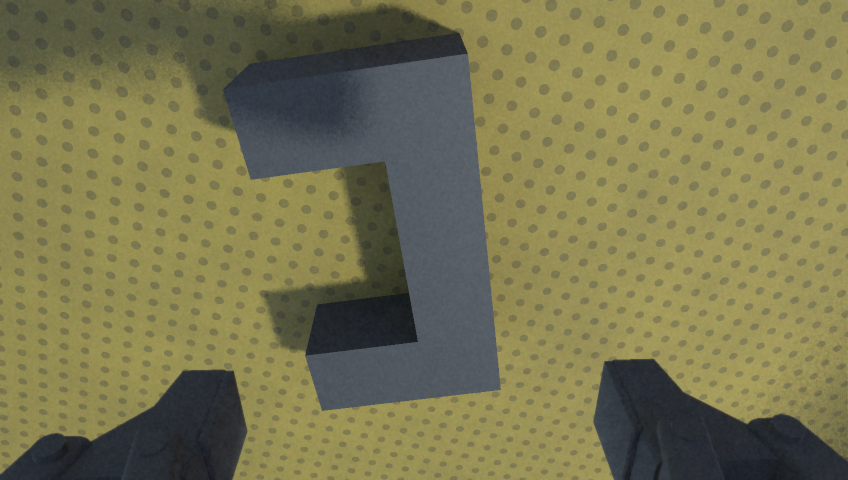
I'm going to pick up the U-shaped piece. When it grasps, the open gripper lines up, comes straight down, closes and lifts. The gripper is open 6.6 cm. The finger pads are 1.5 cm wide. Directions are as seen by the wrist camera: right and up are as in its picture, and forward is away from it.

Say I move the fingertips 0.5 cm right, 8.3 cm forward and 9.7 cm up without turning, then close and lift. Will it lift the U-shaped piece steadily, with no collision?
No
